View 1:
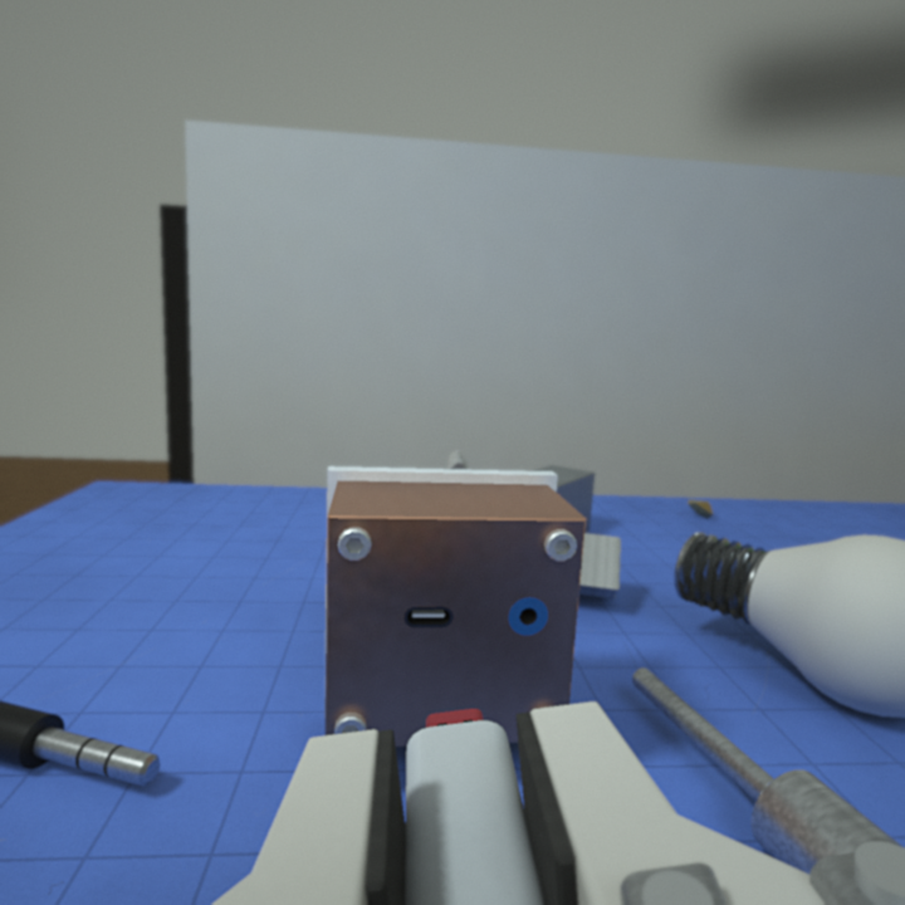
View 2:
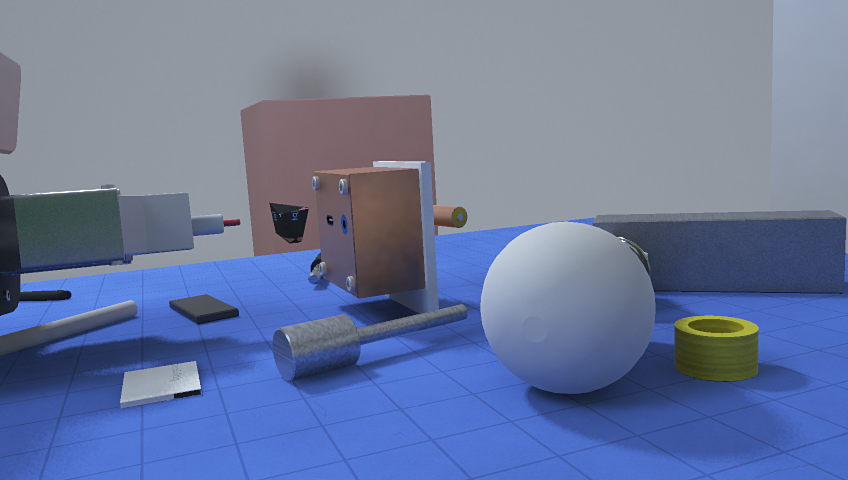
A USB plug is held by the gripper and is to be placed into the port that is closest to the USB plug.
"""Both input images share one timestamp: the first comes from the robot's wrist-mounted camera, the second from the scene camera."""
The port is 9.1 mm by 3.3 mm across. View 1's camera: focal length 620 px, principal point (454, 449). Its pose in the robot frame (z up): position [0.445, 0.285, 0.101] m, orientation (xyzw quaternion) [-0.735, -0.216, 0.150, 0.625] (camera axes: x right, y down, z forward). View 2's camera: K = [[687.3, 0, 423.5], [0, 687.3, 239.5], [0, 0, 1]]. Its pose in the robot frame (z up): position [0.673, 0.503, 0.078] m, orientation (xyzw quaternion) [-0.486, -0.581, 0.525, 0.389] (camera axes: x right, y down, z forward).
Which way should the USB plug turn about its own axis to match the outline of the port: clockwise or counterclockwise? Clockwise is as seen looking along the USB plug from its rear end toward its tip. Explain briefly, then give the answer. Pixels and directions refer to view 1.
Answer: Across its tip, its midline runs from (426, 721) to (482, 714)
Matched to the port, that would run from (426, 717) to (482, 718)
So it's rolled about 8° counterclockwise
So: clockwise
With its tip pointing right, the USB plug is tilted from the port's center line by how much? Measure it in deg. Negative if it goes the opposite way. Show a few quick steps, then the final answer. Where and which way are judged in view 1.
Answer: Tip at (454, 717)
30 mm back along its center line: (473, 899)
If it were straight, that would be at (490, 900)
The difference has a component of 16.5 px left
At about 10.19 px/mm, that's 16.5 / 10.19 = 1.6 mm
Its rear end leans asin(1.6 / 30) = 3° that way, so its tip points right
So: 3
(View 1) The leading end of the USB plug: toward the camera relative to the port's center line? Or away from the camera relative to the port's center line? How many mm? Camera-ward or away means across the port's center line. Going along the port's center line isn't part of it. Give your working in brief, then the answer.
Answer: View 1: tip at (454, 717), port at (428, 617)
View 2: tip at (239, 222), port at (330, 220)
Let g be the gap along the axis, d the offset away from view 1's camera, and s the offset to the right in view 1
s ≈ 1.1 mm
In view 1 it looks 14.7 mm out along the axis: 0.44 g + 0.9 d - 0.01 s = 14.7
In view 2 it looks 38.4 mm out along the axis: 0.96 g - 0.03 d - 0.27 s = 38.4
Solving: g = 40.2 mm, d = -3.3 mm
So: toward, 3.3 mm
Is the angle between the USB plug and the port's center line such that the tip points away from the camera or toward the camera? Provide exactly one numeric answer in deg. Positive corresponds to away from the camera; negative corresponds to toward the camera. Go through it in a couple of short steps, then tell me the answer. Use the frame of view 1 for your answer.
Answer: Tip at (454, 717)
30 mm back along its center line: (473, 899)
If it were straight, that would be at (490, 900)
The difference has a component of 4.3 px toward the camera
At about 8.48 px/mm, that's 4.3 / 8.48 = 0.5 mm
Its rear end leans asin(0.5 / 30) = 1° that way, so its tip points away from the camera
So: 1
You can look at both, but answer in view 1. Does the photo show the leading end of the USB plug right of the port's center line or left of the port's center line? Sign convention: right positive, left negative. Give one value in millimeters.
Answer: 1.1
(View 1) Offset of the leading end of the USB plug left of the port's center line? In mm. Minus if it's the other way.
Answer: -1.1
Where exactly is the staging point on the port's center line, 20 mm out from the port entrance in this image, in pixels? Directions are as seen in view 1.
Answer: (437, 666)
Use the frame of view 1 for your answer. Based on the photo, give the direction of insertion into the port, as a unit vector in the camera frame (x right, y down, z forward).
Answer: [-0.12, -0.18, 0.98]
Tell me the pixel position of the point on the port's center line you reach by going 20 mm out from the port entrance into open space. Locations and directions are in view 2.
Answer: (286, 224)
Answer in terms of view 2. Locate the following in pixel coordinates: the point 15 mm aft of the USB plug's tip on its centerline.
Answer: (202, 225)
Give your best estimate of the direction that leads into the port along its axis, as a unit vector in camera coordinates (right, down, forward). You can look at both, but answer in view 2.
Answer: [0.91, -0.11, 0.40]
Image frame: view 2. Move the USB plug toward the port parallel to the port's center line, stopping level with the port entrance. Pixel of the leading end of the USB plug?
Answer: (329, 213)
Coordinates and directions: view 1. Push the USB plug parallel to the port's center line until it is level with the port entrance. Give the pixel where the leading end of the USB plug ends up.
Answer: (431, 602)
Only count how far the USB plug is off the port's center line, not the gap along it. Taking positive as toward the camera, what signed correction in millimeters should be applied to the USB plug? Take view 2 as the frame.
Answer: -0.8 mm
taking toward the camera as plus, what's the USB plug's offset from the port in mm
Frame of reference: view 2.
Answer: +0.8 mm
